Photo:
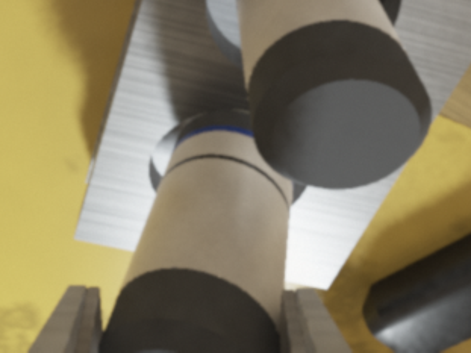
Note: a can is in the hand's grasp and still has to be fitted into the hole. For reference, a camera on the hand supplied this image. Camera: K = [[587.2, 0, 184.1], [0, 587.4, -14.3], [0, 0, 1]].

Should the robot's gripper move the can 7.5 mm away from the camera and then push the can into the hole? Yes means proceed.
No. Tilt the can's back end 11 degrees right and 8 degrees away from the camera, pivoting on its leading end. Then make that move, and guide it straight in.
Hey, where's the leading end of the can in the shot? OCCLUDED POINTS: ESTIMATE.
x=234, y=153
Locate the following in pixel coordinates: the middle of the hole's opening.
x=229, y=172
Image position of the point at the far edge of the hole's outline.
x=234, y=227
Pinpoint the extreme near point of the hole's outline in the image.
x=224, y=109
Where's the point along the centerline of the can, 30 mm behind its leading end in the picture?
x=200, y=303
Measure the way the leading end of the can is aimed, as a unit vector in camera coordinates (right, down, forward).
[0.22, -0.37, 0.90]
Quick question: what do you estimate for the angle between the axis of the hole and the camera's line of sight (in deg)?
46 degrees
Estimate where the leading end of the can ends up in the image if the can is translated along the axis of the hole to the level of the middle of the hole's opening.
x=233, y=141
